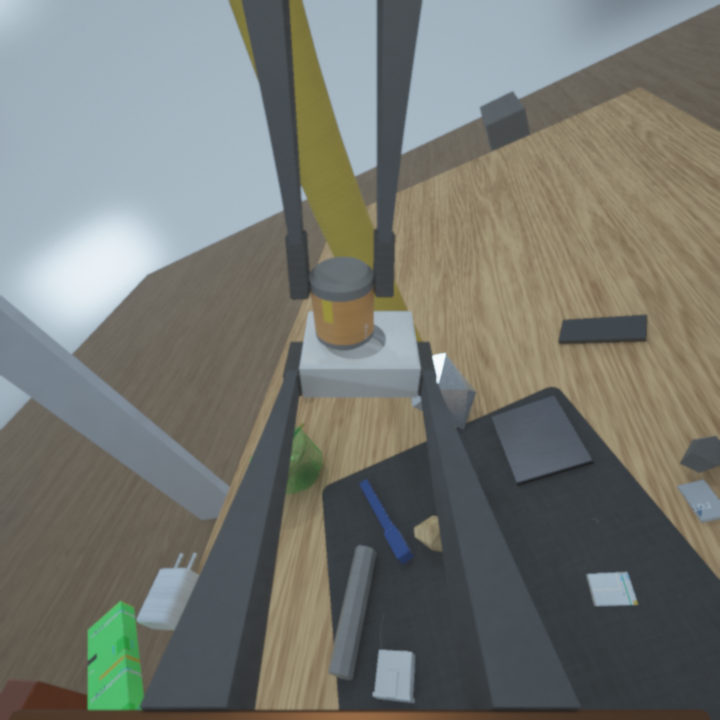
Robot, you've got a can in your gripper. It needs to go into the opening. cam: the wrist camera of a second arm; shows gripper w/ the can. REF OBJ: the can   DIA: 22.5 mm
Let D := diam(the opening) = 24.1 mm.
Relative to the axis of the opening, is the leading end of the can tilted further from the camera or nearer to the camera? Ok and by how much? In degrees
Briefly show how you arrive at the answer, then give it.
Leading end at [345, 335]
20 mm back along its center line: [342, 291]
If it were straight, that would be at [343, 291]
The difference has a component of 0.0 px further from the camera
At about 1.52 px/mm, that's 0.0 / 1.52 = 0.0 mm
Its back end leans asin(0.0 / 20) = 0° that way
So: 0°
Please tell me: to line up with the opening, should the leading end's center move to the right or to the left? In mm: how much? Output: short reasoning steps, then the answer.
Leading end at [345, 335], opening at [354, 338]
Gap along the axis ≈ 0.4 mm
Pushed straight in, it lands at [345, 335]
Its miss has a component of 9.6 px to the left
Scale that way ≈ 2.58 px/mm
Offset = 9.6 / 2.58 = 3.7 mm
So: 3.7 mm right
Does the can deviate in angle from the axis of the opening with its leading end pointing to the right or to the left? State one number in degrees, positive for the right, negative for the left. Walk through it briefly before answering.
Leading end at [345, 335]
20 mm back along its center line: [342, 291]
If it were straight, that would be at [343, 291]
The difference has a component of 1.5 px to the left
At about 2.81 px/mm, that's 1.5 / 2.81 = 0.5 mm
Its back end leans asin(0.5 / 20) = 1° that way, so its leading end points to the right
So: 1
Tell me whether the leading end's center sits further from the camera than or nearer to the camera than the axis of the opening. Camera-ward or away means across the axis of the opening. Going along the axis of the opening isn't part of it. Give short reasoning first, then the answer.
Leading end at [345, 335], opening at [354, 338]
Gap along the axis ≈ 0.4 mm
Pushed straight in, it lands at [345, 335]
Its miss has a component of 2.8 px further from the camera
Scale that way ≈ 1.62 px/mm
Offset = 2.8 / 1.62 = 1.7 mm
So: Further
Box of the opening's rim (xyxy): [323, 320, 385, 359]
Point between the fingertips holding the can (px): [342, 293]
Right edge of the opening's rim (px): [386, 337]
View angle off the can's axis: 52°
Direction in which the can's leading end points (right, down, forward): [0.03, 0.74, 0.67]
